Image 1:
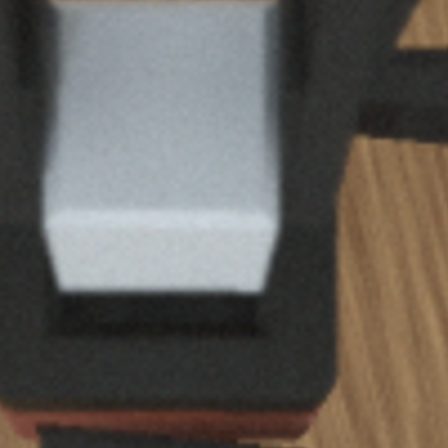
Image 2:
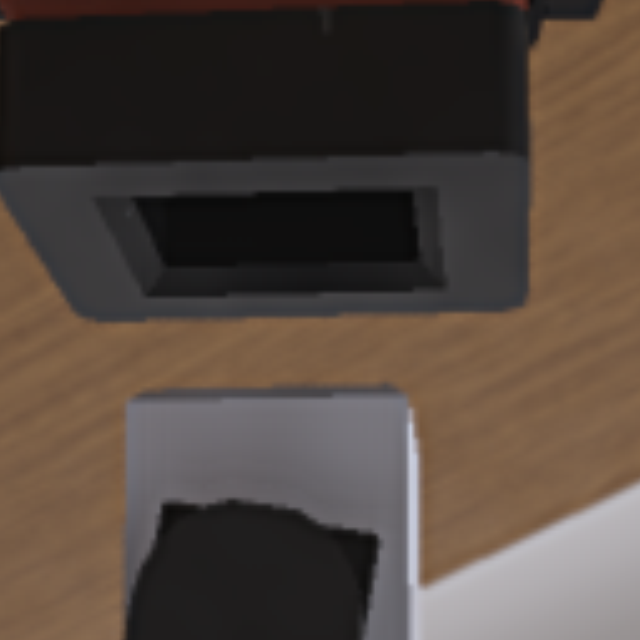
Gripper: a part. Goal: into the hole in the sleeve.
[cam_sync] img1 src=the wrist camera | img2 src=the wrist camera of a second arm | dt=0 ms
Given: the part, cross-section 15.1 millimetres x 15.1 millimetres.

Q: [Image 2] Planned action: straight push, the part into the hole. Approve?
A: Yes. It's lined up and straight, so guide it straight in.

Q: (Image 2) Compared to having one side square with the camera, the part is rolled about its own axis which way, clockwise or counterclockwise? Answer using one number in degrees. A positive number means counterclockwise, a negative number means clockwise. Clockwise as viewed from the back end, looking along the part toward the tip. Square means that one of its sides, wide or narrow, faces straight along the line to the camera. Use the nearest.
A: 5.6
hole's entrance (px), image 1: [161, 223]
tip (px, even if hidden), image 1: [161, 193]
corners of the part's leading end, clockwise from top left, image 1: [74, 107], [249, 108], [248, 281], [72, 280]
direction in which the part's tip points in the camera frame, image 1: [0.00, 0.07, 1.00]
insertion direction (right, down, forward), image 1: [0.00, 0.07, 1.00]
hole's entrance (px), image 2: [280, 246]
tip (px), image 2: [279, 416]
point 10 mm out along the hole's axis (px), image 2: [279, 414]
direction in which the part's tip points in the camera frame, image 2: [0.00, -0.97, 0.25]
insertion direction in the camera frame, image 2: [0.00, -0.97, 0.25]
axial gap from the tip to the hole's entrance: 10.2 mm
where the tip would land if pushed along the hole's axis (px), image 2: [280, 246]
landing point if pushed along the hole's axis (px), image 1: [161, 223]

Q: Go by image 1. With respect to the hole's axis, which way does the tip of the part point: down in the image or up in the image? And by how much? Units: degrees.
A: 0.0°
